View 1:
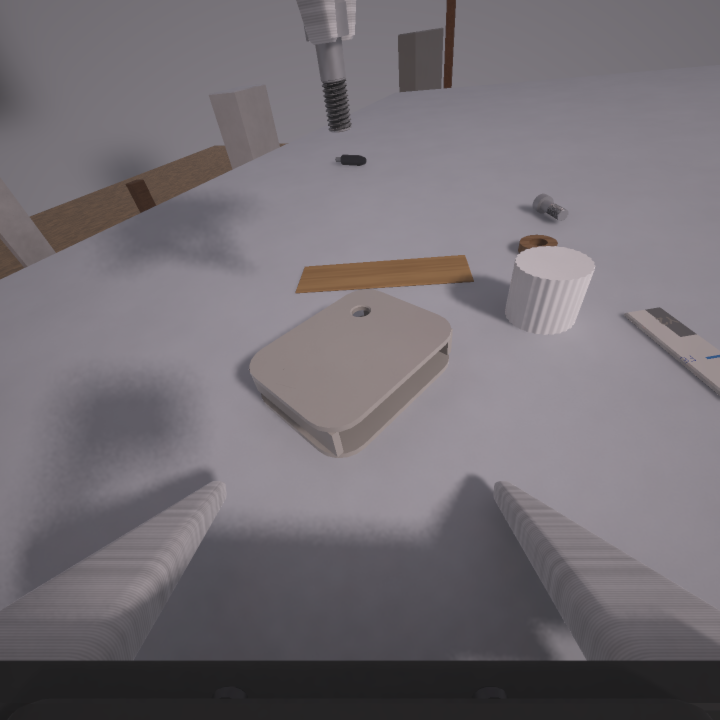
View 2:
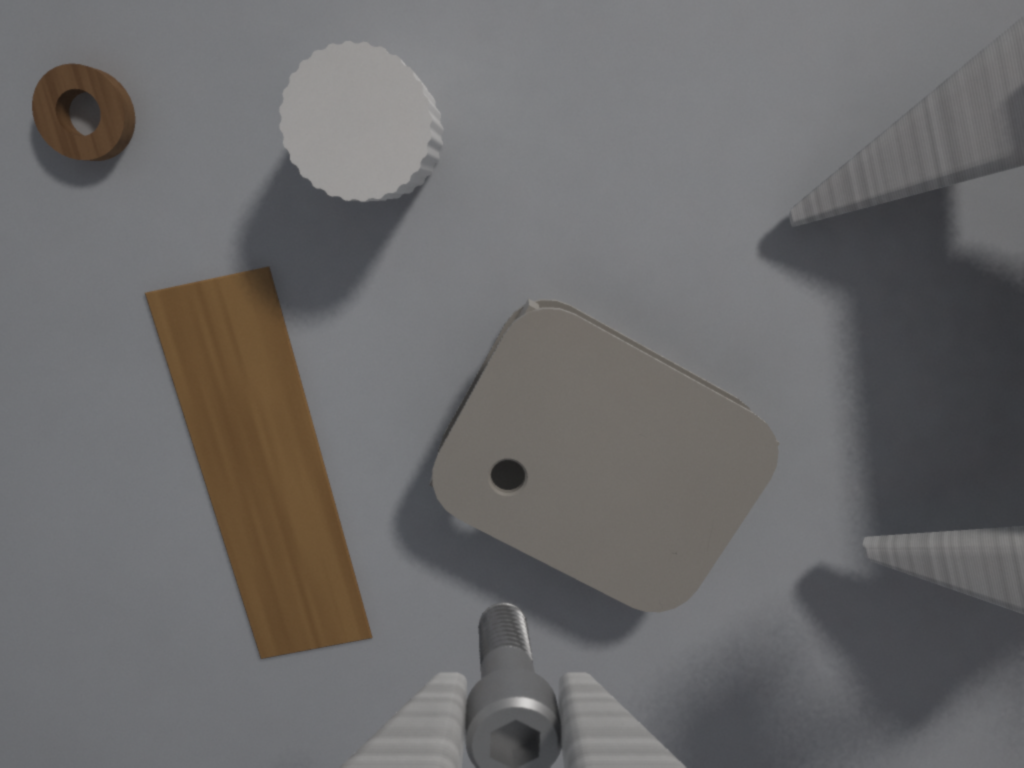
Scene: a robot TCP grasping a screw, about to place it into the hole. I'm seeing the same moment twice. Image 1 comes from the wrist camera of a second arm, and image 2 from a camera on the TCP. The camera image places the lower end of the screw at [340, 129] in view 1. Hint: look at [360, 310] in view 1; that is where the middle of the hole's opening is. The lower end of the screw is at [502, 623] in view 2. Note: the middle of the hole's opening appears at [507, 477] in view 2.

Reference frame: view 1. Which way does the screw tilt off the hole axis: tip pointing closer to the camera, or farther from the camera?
Farther

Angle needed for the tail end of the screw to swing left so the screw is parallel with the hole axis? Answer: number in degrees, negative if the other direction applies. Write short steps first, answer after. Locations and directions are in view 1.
Tip at [340, 129]
20 mm back along its center line: [329, 49]
If it were straight, that would be at [330, 49]
The difference has a component of 0.9 px left
At about 3.43 px/mm, that's 0.9 / 3.43 = 0.3 mm
Its tail end leans asin(0.3 / 20) = 1° that way, so its tip points right
=> -1

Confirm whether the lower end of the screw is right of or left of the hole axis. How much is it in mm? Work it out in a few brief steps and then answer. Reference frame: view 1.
Tip at [340, 129], hole at [360, 310]
Gap along the axis ≈ 72.6 mm
Pushed straight in, it lands at [363, 310]
Its miss has a component of 2.6 px right
Scale that way ≈ 2.13 px/mm
Offset = 2.6 / 2.13 = 1.2 mm
=> Right, 1.2 mm
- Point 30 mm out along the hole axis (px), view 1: [352, 250]
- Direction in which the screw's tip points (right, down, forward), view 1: [0.12, 0.69, 0.72]
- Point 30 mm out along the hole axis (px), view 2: [507, 525]
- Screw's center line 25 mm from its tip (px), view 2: [512, 720]
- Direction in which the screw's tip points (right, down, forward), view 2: [-0.06, -0.23, 0.97]
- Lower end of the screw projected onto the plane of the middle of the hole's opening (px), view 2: [506, 473]

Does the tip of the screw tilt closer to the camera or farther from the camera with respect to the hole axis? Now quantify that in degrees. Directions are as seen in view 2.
Farther, 1 deg

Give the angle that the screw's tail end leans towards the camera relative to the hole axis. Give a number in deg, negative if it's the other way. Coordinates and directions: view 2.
1
